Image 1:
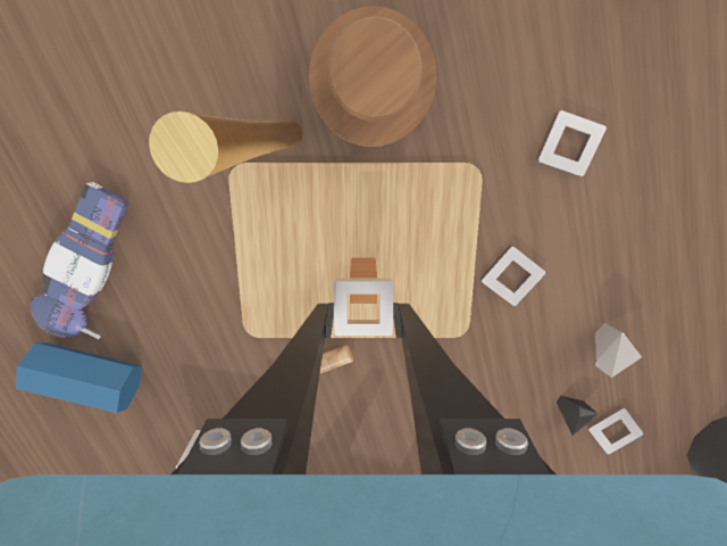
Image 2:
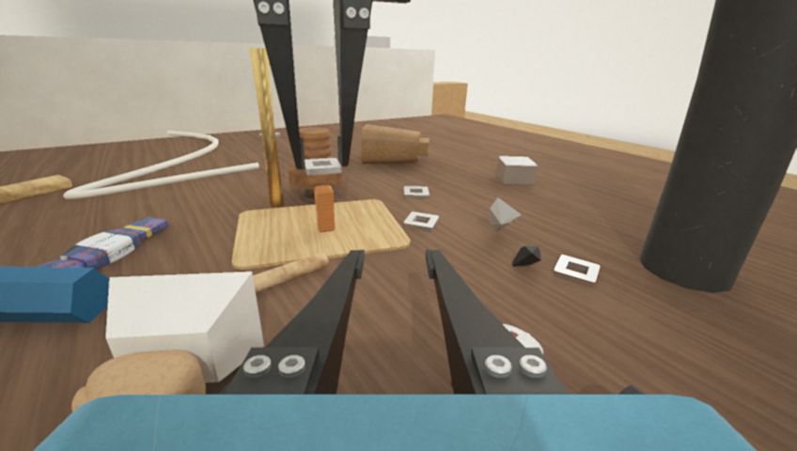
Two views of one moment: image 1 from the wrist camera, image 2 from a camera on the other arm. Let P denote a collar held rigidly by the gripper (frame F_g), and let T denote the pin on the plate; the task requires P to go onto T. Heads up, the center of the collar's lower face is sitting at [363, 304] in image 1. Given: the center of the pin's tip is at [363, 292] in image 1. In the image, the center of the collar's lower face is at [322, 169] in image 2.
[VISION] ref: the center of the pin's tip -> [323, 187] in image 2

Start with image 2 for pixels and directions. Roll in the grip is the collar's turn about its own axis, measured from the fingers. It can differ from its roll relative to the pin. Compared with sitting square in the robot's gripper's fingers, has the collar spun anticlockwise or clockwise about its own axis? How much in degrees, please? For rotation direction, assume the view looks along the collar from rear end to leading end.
0.0 deg
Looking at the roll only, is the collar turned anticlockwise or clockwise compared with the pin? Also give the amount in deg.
0.0 deg
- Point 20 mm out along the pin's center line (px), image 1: [363, 310]
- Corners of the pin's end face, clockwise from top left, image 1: [353, 283], [373, 283], [372, 301], [354, 301]
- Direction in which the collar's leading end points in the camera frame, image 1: [0.00, -0.32, 0.95]
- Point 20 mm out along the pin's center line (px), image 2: [322, 161]
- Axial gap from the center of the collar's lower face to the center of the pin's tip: 14.4 mm
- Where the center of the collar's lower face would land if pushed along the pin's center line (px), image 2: [323, 187]
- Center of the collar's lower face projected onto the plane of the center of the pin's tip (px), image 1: [363, 292]
